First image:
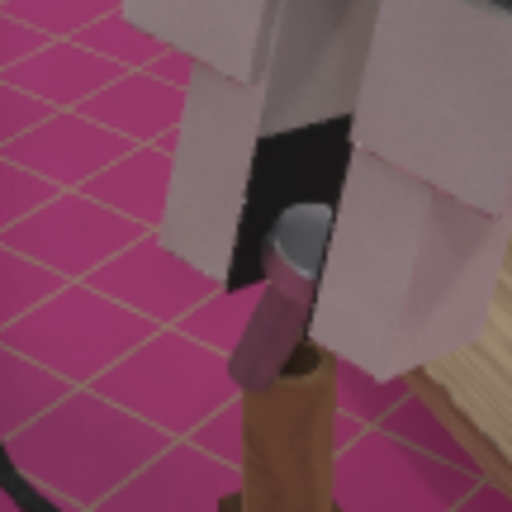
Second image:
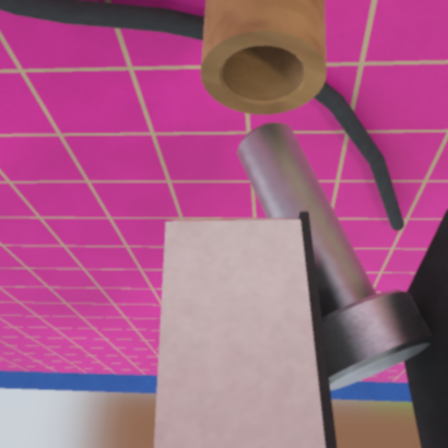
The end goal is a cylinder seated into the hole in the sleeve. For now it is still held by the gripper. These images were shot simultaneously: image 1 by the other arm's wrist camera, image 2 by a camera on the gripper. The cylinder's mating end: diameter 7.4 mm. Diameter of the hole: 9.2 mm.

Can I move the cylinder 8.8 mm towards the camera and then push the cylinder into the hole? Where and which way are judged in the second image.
No. Swing the cylinder's rear end 24° left, pivoting on its tip. Then make that move, and slide it straight in.
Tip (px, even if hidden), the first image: [250, 373]
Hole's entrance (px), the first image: [289, 357]
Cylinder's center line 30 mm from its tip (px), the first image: [319, 244]
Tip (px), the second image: [262, 138]
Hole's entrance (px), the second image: [263, 76]
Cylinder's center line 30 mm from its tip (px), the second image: [371, 359]
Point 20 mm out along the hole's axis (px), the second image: [259, 241]
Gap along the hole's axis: 2.2 mm
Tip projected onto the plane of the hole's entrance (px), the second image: [262, 123]
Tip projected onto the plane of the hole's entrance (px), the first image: [250, 385]

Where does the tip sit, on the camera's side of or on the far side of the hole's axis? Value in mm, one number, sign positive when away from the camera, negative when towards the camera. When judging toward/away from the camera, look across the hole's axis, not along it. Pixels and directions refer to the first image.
-6.8
